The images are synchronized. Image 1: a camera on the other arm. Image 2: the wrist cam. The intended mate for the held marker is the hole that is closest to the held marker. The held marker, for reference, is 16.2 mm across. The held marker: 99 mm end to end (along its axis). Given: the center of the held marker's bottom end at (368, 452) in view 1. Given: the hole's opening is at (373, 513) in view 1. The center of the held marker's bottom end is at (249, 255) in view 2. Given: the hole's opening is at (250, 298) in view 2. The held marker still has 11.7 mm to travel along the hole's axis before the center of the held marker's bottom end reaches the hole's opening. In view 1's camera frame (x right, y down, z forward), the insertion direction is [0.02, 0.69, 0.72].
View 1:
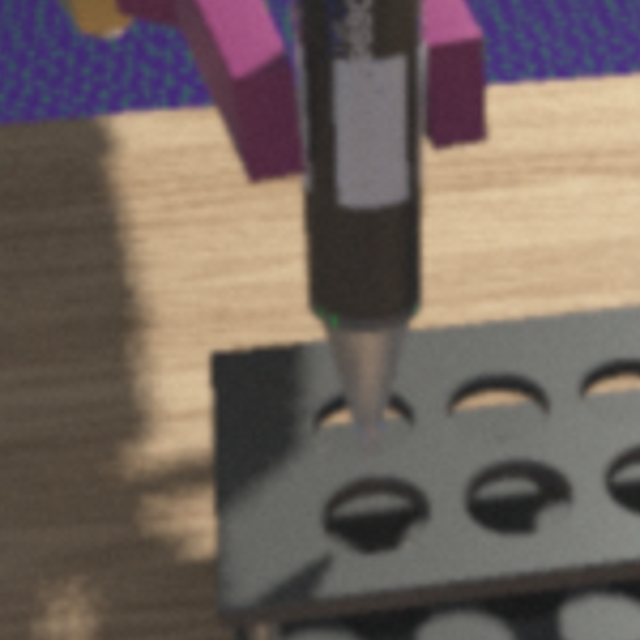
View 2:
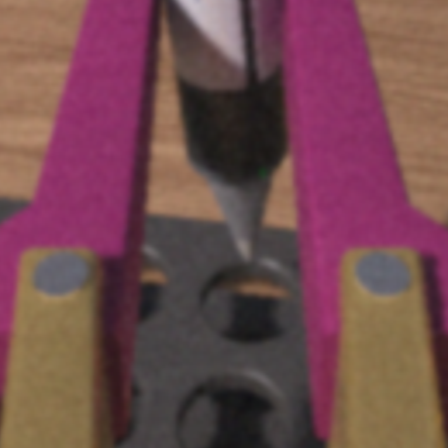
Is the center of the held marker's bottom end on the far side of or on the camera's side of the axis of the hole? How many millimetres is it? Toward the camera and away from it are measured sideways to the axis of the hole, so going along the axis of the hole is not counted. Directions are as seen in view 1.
0.9 mm to the far side

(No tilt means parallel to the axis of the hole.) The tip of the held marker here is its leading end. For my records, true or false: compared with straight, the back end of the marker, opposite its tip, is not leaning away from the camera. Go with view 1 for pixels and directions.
False

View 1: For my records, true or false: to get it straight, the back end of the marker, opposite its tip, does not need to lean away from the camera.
True

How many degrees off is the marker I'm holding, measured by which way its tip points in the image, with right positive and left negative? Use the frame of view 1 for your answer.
-4°

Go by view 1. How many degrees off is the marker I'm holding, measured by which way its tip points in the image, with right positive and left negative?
-4°
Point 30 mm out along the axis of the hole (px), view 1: (355, 359)
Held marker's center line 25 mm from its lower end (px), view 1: (365, 309)
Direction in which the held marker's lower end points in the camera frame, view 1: [-0.04, 0.75, 0.66]
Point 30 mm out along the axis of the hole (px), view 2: (253, 170)
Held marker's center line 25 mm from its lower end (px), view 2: (237, 150)
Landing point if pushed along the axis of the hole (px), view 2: (248, 302)
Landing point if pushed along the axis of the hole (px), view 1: (375, 509)
